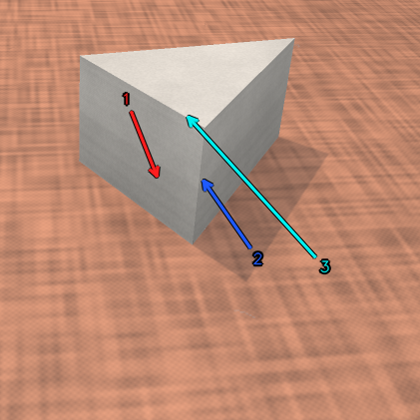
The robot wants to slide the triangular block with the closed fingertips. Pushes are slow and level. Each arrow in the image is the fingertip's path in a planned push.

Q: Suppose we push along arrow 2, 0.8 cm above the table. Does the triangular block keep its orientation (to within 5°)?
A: No
